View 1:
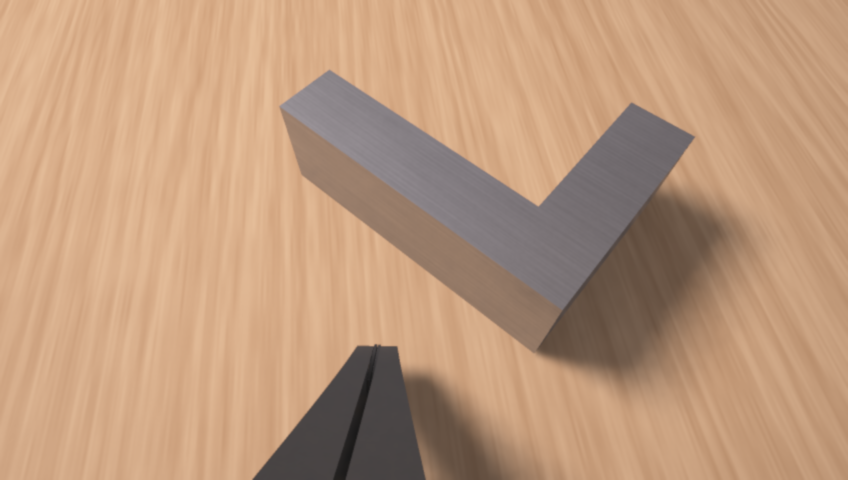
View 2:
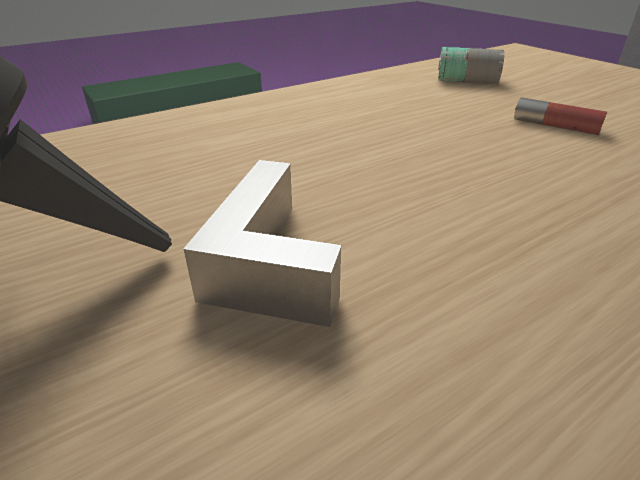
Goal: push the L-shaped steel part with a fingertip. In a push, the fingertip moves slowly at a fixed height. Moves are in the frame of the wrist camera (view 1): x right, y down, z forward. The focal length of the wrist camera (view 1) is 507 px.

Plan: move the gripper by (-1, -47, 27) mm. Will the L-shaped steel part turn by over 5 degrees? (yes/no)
yes
